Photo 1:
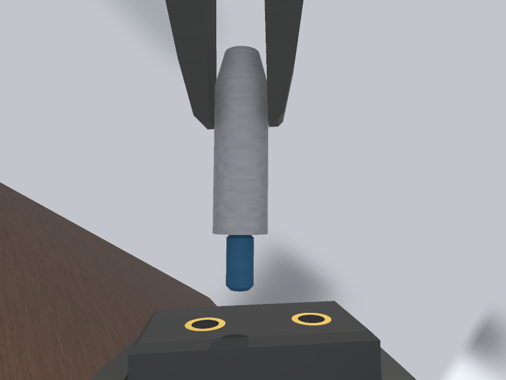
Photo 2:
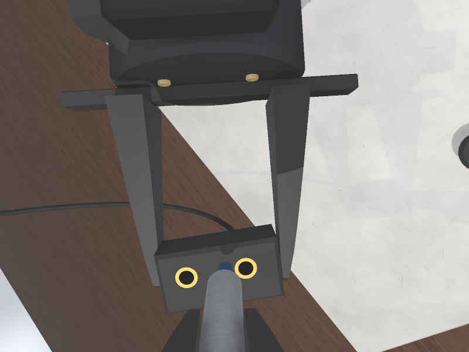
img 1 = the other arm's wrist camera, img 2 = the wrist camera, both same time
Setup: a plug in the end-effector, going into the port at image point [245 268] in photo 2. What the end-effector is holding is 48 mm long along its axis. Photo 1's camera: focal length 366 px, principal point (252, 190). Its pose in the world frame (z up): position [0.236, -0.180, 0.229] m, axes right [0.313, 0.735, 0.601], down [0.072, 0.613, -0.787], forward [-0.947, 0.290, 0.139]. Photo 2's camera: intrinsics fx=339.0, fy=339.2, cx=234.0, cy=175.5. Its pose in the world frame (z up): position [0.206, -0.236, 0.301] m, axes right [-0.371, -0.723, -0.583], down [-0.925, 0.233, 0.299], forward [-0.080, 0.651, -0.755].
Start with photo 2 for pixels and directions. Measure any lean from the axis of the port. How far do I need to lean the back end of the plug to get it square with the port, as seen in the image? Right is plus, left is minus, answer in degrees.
2°
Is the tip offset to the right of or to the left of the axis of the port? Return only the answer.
left
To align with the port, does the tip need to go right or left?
right
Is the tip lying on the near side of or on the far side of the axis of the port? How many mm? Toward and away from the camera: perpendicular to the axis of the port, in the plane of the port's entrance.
4.7 mm to the near side
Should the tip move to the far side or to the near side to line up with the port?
far side
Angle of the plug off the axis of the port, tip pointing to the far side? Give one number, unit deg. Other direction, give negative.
-2
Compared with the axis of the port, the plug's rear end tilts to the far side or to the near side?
far side
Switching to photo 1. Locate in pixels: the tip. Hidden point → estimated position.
(239, 289)
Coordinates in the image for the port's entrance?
(205, 324)
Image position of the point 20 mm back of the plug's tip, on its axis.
(240, 188)
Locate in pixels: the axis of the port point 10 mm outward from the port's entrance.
(204, 276)
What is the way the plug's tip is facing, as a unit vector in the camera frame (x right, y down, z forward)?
[-0.01, 1.00, -0.07]
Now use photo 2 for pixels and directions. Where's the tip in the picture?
(225, 268)
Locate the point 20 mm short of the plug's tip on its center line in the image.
(223, 301)
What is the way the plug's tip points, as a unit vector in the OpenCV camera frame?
[-0.01, -0.23, 0.97]
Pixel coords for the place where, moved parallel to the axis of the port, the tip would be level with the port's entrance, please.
(225, 258)
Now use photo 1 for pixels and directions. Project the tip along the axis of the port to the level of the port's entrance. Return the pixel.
(240, 331)
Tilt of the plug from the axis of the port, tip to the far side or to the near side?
near side
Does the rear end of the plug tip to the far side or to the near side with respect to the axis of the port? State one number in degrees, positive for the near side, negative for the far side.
-2
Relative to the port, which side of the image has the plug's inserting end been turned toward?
Left
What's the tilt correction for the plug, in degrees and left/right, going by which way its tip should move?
2° right
